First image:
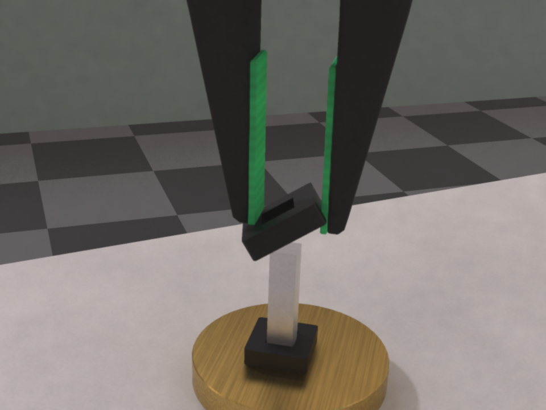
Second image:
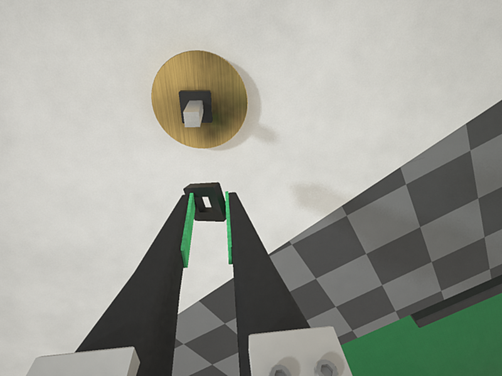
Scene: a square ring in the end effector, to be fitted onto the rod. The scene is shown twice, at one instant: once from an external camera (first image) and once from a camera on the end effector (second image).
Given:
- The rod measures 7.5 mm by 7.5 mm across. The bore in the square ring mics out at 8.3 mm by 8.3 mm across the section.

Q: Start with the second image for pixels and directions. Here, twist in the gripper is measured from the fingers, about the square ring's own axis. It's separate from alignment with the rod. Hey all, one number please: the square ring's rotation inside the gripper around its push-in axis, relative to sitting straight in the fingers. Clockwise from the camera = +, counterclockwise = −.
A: -16°
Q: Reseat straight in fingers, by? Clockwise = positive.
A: +16°
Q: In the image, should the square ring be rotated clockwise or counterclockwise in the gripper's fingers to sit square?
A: clockwise
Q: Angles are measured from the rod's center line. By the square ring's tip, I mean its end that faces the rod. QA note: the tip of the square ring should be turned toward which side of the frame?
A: Left
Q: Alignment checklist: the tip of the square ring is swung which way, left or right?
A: right
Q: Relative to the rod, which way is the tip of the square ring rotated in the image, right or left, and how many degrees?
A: Right, 30 degrees
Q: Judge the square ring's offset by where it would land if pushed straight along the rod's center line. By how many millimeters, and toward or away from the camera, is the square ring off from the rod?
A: 31.6 mm away from the camera.
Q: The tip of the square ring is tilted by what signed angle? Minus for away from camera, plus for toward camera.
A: +8°
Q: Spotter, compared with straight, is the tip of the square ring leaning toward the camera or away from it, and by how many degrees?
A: Toward the camera, 8°
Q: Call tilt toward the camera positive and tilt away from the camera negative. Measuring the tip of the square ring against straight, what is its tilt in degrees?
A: +8°
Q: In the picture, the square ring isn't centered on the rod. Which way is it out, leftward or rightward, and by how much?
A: Rightward, 14.5 mm
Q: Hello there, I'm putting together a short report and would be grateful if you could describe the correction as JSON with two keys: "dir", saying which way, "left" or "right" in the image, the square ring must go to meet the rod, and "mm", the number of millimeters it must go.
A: {"dir": "left", "mm": 14.5}
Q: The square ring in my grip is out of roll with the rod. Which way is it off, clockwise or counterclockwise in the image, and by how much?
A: Counterclockwise, by 15°.
